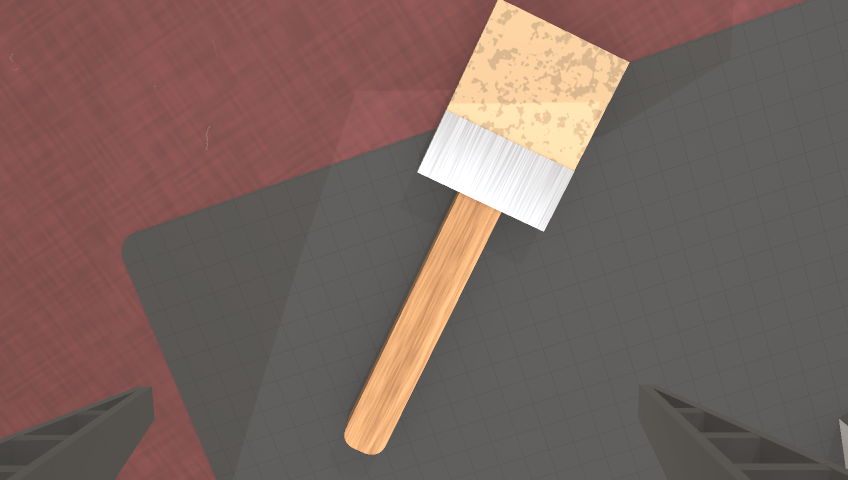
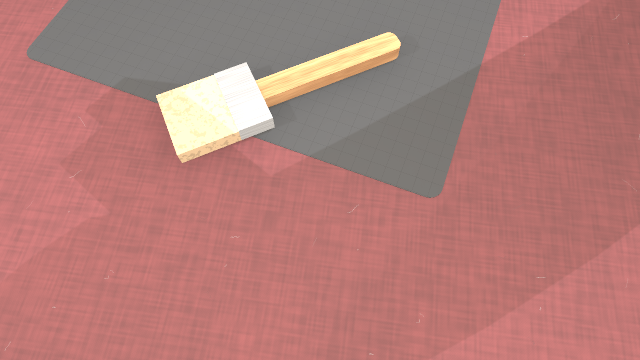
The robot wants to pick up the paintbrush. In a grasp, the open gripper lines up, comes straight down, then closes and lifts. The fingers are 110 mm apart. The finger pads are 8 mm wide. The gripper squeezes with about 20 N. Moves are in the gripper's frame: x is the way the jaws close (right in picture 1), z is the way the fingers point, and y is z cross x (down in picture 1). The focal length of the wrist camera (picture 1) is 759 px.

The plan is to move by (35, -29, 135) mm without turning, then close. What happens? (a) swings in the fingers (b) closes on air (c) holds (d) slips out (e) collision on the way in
c
